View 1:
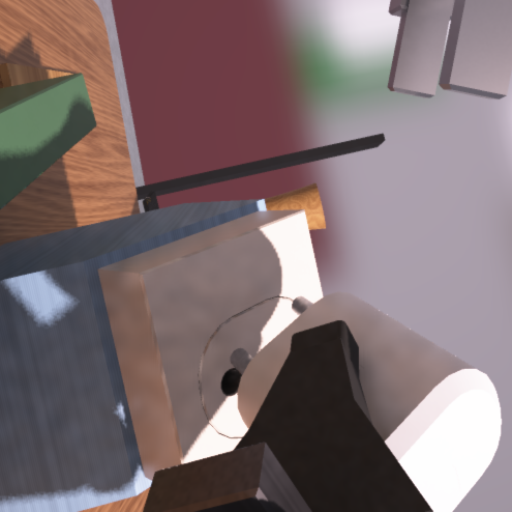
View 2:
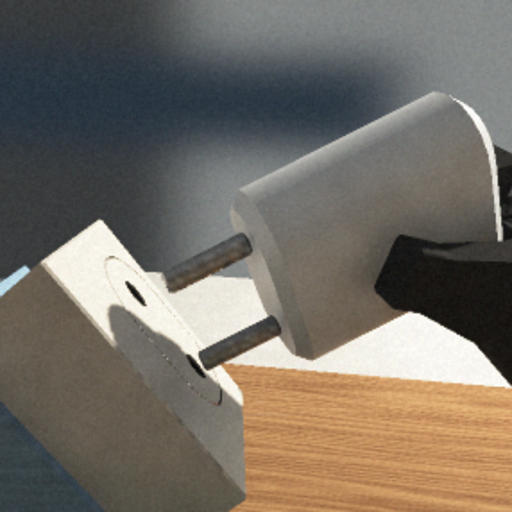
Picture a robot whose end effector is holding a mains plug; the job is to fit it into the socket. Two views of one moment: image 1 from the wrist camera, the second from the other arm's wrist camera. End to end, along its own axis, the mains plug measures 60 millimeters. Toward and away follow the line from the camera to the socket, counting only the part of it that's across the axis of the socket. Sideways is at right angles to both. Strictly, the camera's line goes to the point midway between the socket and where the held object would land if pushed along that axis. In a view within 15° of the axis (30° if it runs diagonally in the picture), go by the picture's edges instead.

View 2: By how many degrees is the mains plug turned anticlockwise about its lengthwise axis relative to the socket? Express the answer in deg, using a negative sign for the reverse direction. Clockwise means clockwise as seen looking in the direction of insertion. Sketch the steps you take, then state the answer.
Across its leading end, its midline runs from (160, 275) to (205, 370)
Matched to the socket, that would run from (156, 268) to (210, 378)
So it's rolled about 22° anticlockwise
Answer: 22
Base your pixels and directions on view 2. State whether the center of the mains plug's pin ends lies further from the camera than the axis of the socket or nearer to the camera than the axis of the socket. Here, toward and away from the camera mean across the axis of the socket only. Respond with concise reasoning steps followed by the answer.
View 2: leading end at (183, 325), socket at (166, 330)
View 1: leading end at (268, 329), socket at (262, 364)
Let g be the gap along the axis, d the offset away from view 2's camera, and s the offset downward in view 2
s ≈ 1.3 mm
In view 2 it looks 3.2 mm out along the axis: 0.97 g + 0.23 d = 3.2
In view 1 it looks -8.1 mm across the axis (down is positive): 0.9 d + 0.44 s = -8.1
Solving: g = 5.6 mm, d = -9.6 mm
Answer: nearer
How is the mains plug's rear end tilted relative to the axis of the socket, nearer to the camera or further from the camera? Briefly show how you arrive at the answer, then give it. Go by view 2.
If it were straight, the mains plug would be seen about 78° from end-on
It's seen about 92° from end-on
Its rear end leans 92 - 78 = 14° further from the camera, so its leading end points nearer to the camera
Answer: further
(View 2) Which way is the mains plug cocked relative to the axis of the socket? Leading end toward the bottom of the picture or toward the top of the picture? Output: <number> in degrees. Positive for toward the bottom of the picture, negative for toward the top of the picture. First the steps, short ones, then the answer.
Leading end at (183, 325)
50 mm back along its center line: (421, 205)
If it were straight, that would be at (411, 148)
The difference has a component of 54.1 px toward the bottom of the picture
At about 5.61 px/mm, that's 54.1 / 5.61 = 9.6 mm
Its rear end leans asin(9.6 / 50) = 11° that way, so its leading end points toward the top of the picture
Answer: -11
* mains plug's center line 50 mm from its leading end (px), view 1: (399, 439)
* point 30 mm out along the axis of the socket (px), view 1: (347, 384)
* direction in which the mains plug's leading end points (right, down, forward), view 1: [-0.57, -0.12, 0.82]
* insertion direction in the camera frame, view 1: [-0.71, 0.12, 0.69]
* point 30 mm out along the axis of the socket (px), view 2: (286, 236)
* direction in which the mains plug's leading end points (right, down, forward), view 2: [-0.89, 0.45, 0.00]
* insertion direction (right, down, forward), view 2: [-0.78, 0.56, 0.26]
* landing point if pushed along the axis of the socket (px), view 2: (161, 342)
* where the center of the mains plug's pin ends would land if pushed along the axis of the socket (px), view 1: (254, 326)
